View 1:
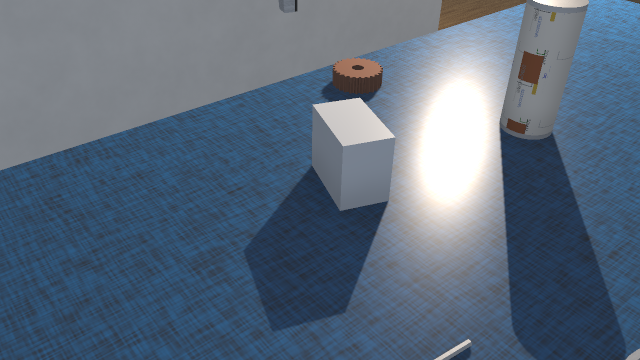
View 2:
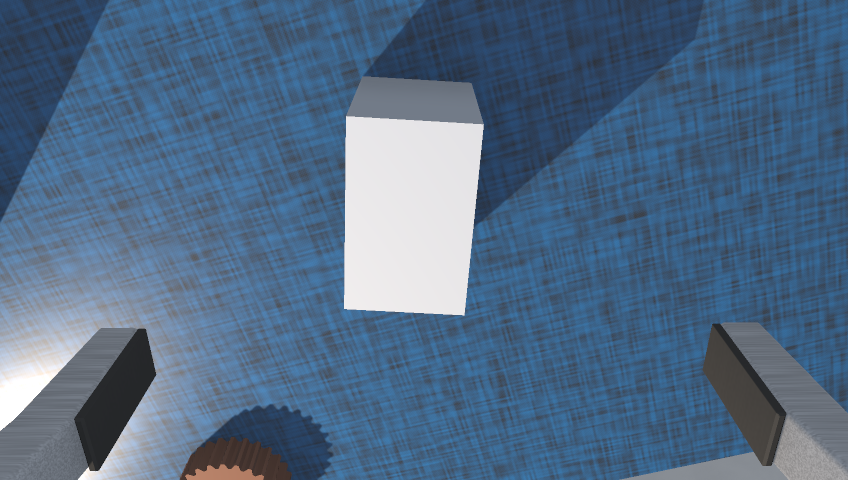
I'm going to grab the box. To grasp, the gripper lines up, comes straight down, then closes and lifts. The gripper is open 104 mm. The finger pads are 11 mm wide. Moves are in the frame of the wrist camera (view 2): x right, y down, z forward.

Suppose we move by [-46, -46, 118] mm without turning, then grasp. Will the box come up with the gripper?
No.
